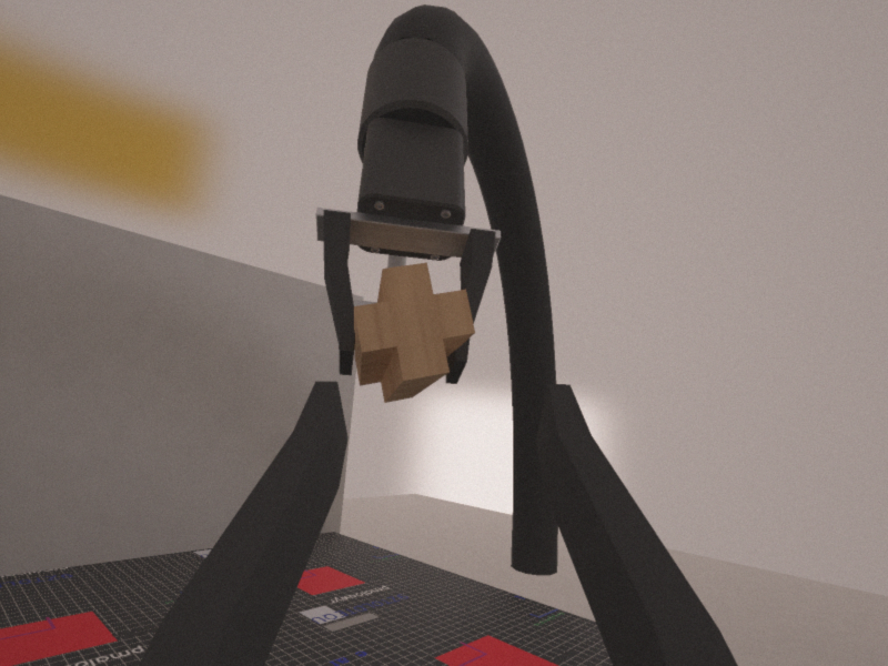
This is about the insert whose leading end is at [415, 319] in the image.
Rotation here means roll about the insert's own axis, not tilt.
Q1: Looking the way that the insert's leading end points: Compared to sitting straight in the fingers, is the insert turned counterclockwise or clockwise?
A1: Clockwise
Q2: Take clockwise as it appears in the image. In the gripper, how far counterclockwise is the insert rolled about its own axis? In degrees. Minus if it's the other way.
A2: 15.2
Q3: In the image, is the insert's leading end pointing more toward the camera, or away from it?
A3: Toward
